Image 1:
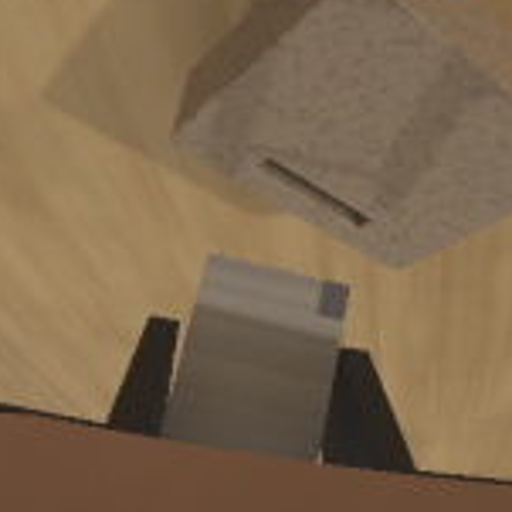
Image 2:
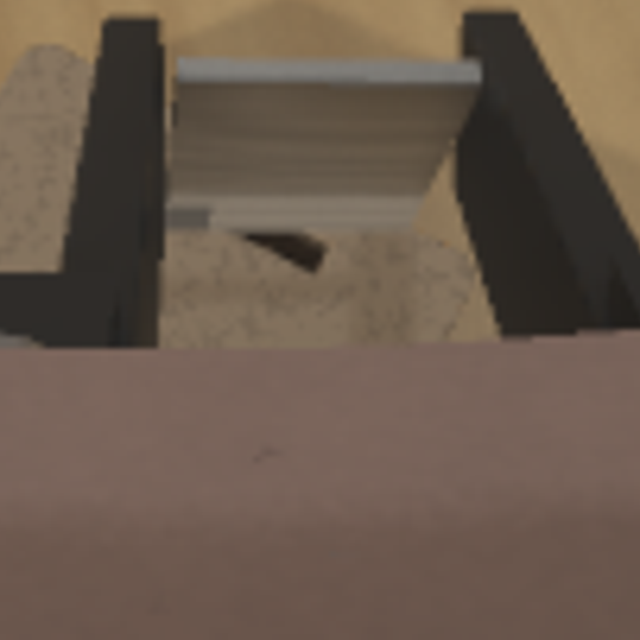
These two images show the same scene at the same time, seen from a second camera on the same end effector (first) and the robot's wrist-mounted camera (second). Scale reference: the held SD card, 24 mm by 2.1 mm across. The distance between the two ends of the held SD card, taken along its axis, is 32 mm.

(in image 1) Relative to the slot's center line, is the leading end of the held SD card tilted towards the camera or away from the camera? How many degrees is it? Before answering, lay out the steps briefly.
Leading end at (278, 271)
20 mm back along its center line: (253, 385)
If it were straight, that would be at (261, 382)
The difference has a component of 5.5 px away from the camera
At about 2.52 px/mm, that's 5.5 / 2.52 = 2.2 mm
Its back end leans asin(2.2 / 20) = 6° that way, so its leading end points towards the camera
Final answer: towards, 6 degrees

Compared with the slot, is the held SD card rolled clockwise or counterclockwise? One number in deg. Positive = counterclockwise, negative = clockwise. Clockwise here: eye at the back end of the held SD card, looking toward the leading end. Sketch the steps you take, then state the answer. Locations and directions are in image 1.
Across its leading end, its midline runs from (208, 253) to (349, 288)
Matched to the slot, that would run from (219, 240) to (333, 299)
So it's rolled about 29° counterclockwise
Final answer: 29

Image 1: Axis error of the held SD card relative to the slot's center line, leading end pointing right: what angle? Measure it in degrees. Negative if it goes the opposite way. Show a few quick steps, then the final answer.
Leading end at (278, 271)
20 mm back along its center line: (253, 385)
If it were straight, that would be at (261, 382)
The difference has a component of 8.7 px left
At about 6.5 px/mm, that's 8.7 / 6.5 = 1.3 mm
Its back end leans asin(1.3 / 20) = 4° that way, so its leading end points right
Final answer: 4

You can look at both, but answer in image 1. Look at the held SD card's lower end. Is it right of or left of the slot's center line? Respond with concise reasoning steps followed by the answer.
Leading end at (278, 271), slot at (315, 196)
Gap along the axis ≈ 22.5 mm
Pushed straight in, it lands at (294, 165)
Its miss has a component of 24.6 px left
Scale that way ≈ 5.4 px/mm
Offset = 24.6 / 5.4 = 4.6 mm
Final answer: left

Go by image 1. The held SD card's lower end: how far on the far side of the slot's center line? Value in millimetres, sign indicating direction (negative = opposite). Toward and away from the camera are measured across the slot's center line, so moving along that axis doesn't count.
-8.4

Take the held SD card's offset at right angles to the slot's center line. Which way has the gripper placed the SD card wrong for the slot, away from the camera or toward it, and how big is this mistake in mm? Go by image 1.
Toward the camera, 8.4 mm.

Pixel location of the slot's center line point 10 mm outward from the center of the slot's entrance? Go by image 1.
(309, 240)

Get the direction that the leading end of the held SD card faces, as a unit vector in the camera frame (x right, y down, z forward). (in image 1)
[0.21, -0.87, 0.44]

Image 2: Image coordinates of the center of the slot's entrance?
(222, 207)

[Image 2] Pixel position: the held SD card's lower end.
(284, 222)

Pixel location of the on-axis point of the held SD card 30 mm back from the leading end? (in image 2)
(329, 82)

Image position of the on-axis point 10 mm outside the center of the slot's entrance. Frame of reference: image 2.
(224, 181)

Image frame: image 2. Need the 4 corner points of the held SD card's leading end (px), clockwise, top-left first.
(159, 211), (405, 212), (407, 232), (159, 231)

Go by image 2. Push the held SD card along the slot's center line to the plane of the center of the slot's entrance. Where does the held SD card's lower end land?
(271, 274)

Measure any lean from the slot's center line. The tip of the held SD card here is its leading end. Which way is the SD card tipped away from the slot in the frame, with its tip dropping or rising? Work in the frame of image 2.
dropping
